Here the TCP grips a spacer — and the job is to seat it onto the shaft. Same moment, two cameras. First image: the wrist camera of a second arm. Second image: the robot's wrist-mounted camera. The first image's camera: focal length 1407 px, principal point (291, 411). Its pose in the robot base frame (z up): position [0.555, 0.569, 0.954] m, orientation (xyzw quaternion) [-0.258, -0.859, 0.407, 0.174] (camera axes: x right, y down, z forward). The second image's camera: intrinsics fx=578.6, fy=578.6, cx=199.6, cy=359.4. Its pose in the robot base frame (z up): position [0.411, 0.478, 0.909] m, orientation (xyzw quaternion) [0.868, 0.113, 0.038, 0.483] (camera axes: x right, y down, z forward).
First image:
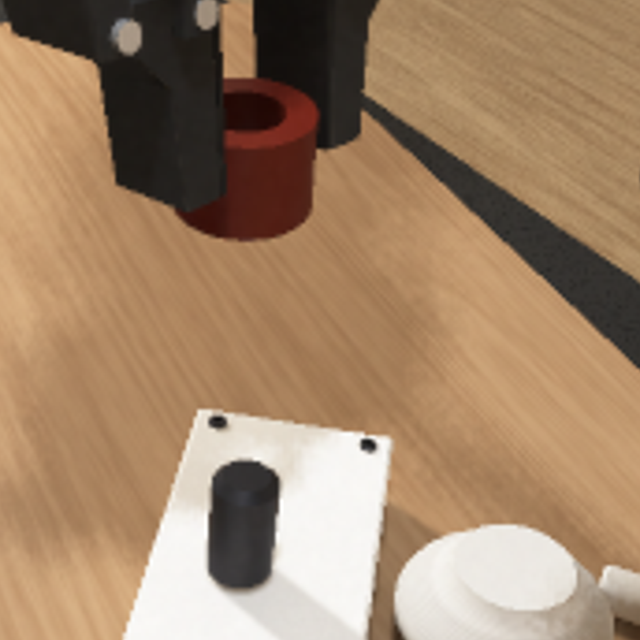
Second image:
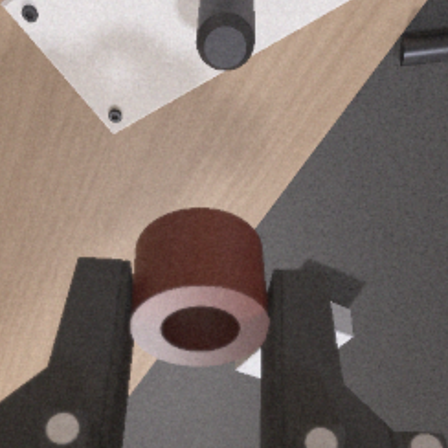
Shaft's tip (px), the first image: (247, 475)
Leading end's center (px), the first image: (242, 203)
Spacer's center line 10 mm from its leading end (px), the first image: (243, 152)
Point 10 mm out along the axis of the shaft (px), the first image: (250, 434)
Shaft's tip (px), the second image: (225, 47)
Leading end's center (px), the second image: (199, 254)
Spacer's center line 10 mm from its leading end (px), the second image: (199, 295)
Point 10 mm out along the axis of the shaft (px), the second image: (224, 73)
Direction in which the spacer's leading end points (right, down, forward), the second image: [-0.01, -0.85, 0.53]
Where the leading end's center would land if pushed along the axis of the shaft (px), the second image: (209, 86)
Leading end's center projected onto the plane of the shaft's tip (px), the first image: (223, 444)
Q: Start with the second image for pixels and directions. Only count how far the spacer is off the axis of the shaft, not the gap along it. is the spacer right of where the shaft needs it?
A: no
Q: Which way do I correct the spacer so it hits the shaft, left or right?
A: right
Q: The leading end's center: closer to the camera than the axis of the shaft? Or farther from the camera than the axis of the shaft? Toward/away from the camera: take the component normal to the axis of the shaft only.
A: Farther
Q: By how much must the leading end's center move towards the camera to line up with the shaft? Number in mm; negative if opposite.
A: 9.4
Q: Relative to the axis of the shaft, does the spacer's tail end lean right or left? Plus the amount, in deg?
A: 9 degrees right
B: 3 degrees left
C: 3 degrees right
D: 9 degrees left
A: C
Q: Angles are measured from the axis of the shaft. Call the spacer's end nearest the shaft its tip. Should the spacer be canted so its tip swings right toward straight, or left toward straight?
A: Right
